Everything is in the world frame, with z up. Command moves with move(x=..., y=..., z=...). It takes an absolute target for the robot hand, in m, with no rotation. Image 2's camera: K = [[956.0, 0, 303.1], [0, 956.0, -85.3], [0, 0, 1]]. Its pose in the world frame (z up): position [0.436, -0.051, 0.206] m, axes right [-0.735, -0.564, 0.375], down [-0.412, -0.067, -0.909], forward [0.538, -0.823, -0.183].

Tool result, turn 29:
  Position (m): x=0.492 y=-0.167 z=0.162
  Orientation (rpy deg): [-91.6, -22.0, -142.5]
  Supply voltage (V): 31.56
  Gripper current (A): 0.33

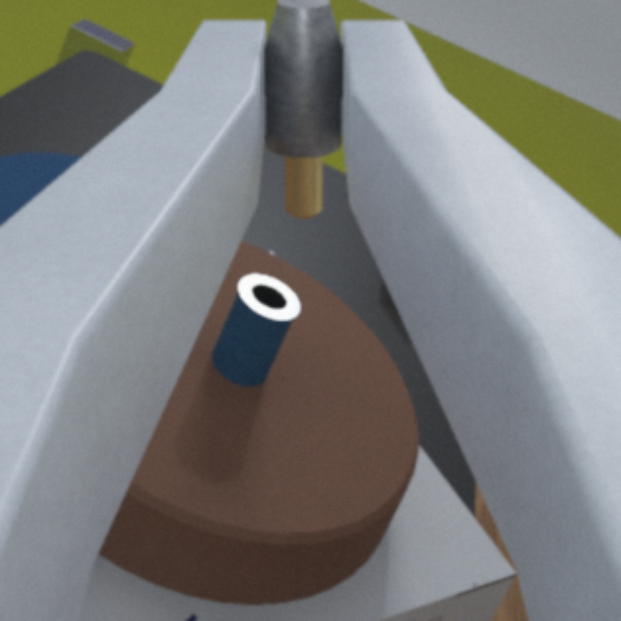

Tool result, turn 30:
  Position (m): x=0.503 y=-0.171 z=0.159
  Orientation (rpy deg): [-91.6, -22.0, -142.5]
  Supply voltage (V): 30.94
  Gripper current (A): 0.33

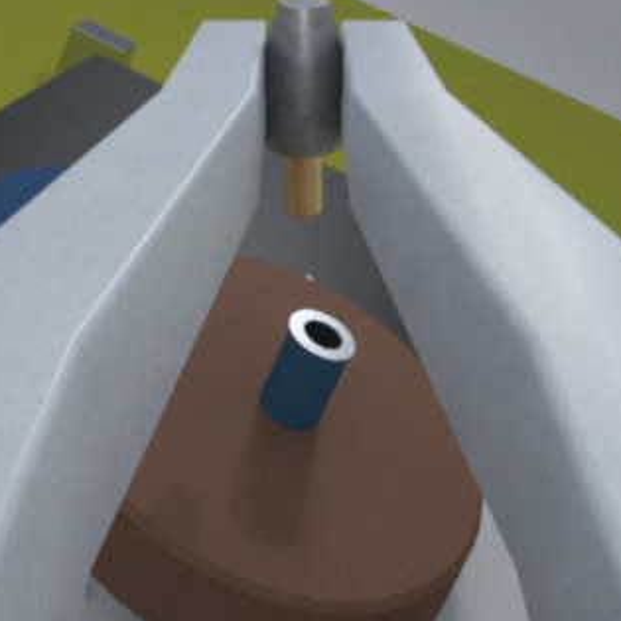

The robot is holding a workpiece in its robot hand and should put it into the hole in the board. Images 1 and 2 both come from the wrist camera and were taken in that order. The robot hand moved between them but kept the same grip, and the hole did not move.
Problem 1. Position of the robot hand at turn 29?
x=0.492 y=-0.167 z=0.162
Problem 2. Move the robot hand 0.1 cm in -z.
move(x=0.503, y=-0.171, z=0.158)
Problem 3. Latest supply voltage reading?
30.94 V
